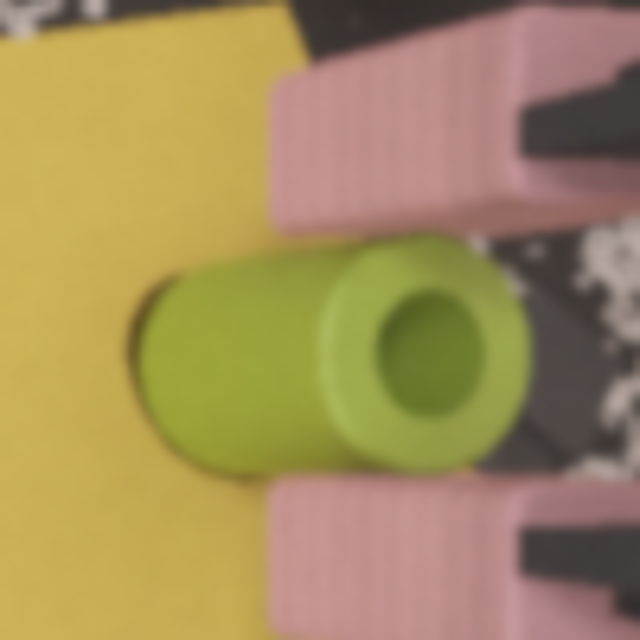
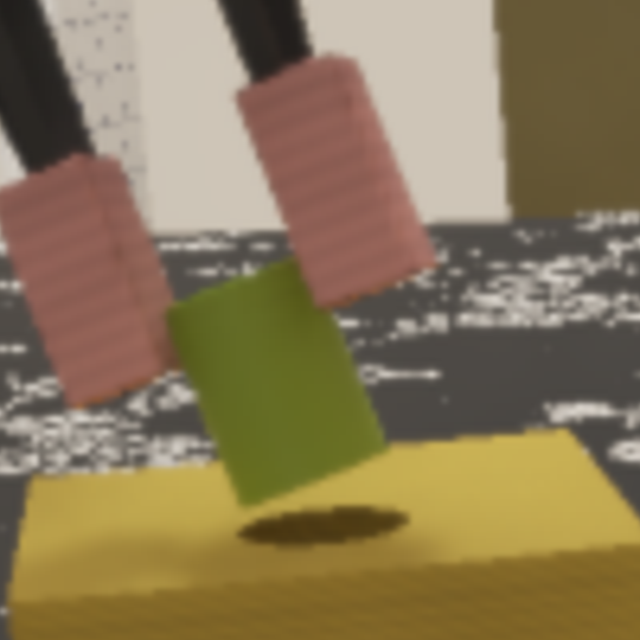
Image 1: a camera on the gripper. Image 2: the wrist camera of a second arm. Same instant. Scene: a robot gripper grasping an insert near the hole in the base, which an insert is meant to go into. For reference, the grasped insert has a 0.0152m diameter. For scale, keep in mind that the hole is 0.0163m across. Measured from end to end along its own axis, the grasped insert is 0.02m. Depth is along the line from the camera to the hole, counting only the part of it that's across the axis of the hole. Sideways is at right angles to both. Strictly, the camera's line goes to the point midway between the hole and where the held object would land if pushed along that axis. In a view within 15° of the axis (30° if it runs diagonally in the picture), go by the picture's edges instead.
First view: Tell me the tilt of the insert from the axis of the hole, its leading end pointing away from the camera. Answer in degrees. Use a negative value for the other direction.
13

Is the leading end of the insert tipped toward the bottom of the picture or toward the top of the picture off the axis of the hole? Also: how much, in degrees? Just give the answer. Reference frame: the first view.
14° up
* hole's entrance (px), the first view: (220, 375)
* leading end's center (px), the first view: (236, 365)
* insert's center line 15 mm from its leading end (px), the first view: (375, 357)
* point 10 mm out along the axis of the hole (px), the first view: (313, 325)
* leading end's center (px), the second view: (314, 480)
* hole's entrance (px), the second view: (323, 525)
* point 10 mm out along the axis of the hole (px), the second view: (314, 421)
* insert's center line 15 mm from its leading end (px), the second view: (255, 332)
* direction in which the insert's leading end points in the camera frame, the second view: [0.37, 0.93, -0.05]
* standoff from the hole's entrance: 4.0 mm
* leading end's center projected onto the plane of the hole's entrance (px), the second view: (318, 521)
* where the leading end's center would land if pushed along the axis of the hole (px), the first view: (200, 384)
